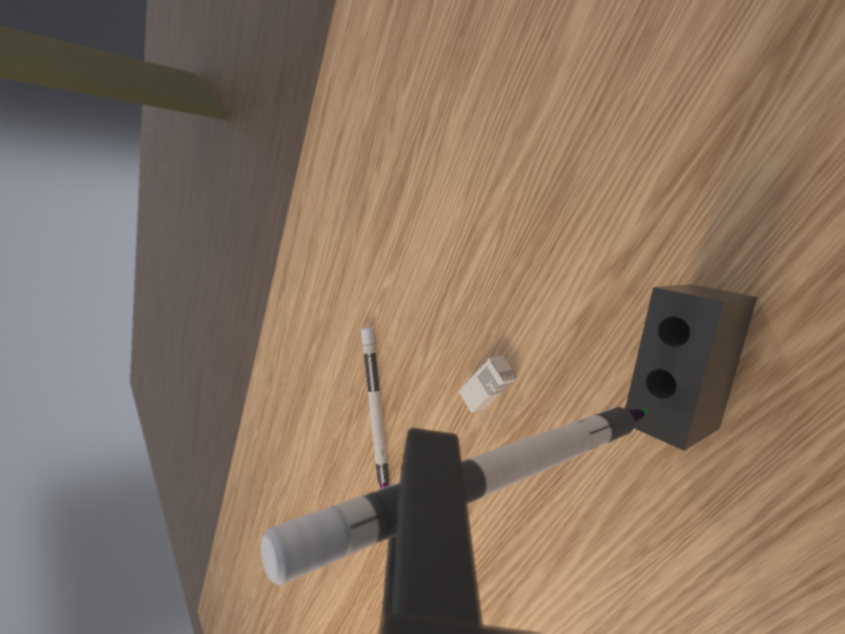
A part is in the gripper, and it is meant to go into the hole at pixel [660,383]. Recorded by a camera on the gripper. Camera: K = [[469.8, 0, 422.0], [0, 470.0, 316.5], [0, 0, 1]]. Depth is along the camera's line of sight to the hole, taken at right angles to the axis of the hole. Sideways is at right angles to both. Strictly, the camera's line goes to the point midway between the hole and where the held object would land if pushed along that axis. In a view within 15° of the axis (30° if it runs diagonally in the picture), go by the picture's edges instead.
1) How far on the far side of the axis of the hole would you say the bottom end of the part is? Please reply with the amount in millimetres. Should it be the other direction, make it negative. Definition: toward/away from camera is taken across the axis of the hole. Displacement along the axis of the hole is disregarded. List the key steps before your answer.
Leading end at (647, 410), hole at (660, 383)
Gap along the axis ≈ 4.2 mm
Pushed straight in, it lands at (652, 408)
Its miss has a component of 18.9 px farther from the camera
Scale that way ≈ 2.62 px/mm
Offset = 18.9 / 2.62 = 7.2 mm
=> 7.2

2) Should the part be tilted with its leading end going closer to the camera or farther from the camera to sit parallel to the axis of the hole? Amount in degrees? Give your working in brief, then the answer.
Leading end at (647, 410)
50 mm back along its center line: (567, 441)
If it were straight, that would be at (568, 444)
The difference has a component of 0.4 px farther from the camera
At about 2.74 px/mm, that's 0.4 / 2.74 = 0.1 mm
Its back end leans asin(0.1 / 50) = 0° that way
=> 0 degrees

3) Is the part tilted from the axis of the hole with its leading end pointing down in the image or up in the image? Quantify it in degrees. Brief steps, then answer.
Leading end at (647, 410)
50 mm back along its center line: (567, 441)
If it were straight, that would be at (568, 444)
The difference has a component of 2.9 px up in the image
At about 3.63 px/mm, that's 2.9 / 3.63 = 0.8 mm
Its back end leans asin(0.8 / 50) = 1° that way, so its leading end points down in the image
=> Down, 1 degree

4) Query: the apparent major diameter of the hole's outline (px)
33 px

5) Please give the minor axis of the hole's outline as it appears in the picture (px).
28 px

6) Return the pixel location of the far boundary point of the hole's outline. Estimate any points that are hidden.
(647, 389)

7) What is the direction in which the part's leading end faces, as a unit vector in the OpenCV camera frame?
[0.77, -0.06, 0.63]

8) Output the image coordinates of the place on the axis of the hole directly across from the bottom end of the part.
(655, 385)

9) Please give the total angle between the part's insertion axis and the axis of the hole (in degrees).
1 degree
